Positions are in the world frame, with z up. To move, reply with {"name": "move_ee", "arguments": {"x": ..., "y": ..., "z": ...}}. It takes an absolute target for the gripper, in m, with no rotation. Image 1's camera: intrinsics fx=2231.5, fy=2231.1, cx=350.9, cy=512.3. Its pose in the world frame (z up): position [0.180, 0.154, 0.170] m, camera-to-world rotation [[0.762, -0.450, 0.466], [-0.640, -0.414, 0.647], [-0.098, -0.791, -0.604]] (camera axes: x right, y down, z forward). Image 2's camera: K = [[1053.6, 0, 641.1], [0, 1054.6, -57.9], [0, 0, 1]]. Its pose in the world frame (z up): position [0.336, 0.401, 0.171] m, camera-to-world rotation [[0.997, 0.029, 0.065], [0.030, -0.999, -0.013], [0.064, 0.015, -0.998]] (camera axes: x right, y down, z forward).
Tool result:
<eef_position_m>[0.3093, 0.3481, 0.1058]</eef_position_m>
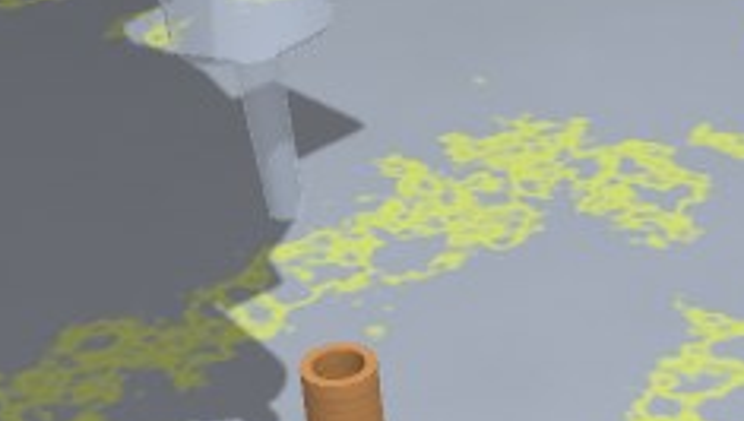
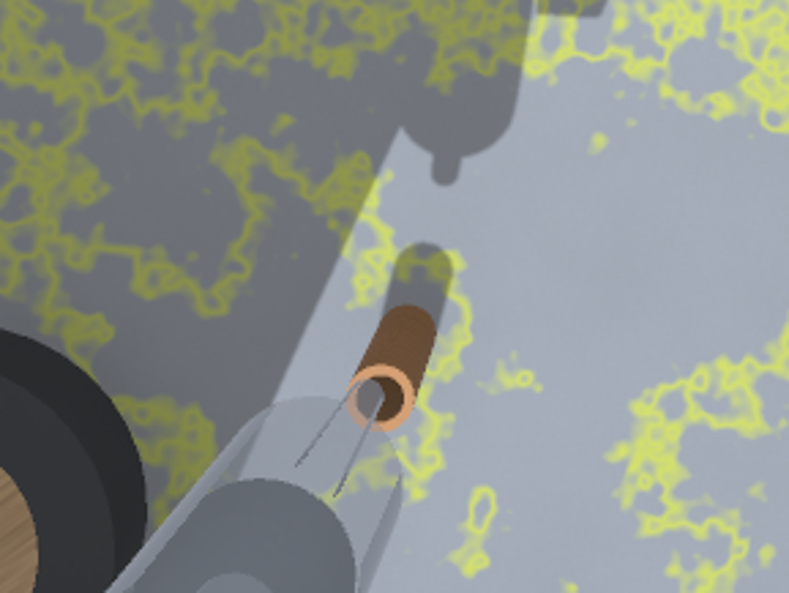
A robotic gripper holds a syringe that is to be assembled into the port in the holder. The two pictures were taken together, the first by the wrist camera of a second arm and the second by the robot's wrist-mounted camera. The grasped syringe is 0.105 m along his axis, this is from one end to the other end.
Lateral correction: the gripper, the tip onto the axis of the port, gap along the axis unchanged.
{"name": "move_ee", "arguments": {"x": 0.3081, "y": 0.3400, "z": 0.1058}}

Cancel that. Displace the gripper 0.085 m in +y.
{"name": "move_ee", "arguments": {"x": 0.3093, "y": 0.4331, "z": 0.1058}}
